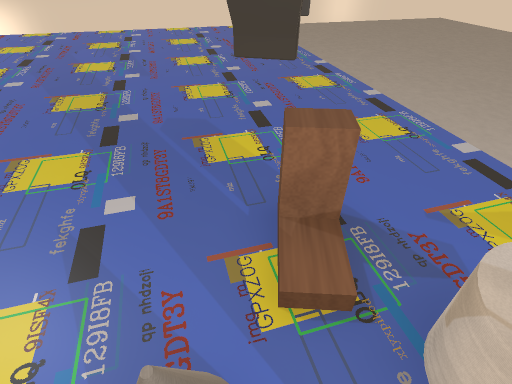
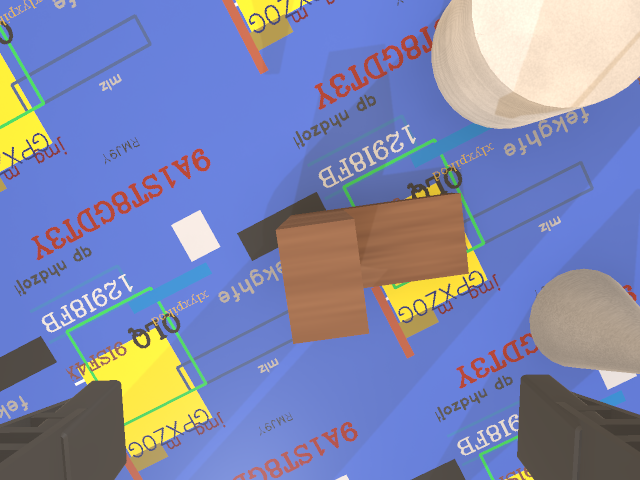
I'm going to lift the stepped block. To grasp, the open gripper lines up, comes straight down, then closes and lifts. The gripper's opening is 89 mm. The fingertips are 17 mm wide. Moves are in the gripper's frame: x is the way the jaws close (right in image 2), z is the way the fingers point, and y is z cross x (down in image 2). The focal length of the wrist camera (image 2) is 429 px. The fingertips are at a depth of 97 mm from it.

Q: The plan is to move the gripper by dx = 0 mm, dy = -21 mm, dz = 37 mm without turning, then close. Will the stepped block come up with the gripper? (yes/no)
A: no

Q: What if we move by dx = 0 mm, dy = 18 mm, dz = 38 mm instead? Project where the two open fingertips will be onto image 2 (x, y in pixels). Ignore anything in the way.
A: (181, 411) and (461, 407)

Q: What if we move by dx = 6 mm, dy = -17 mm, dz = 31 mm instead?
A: (189, 311) and (492, 307)

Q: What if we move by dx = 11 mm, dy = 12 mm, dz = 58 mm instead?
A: (228, 365) and (471, 362)

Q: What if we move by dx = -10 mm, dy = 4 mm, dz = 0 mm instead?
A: (81, 438) and (472, 433)
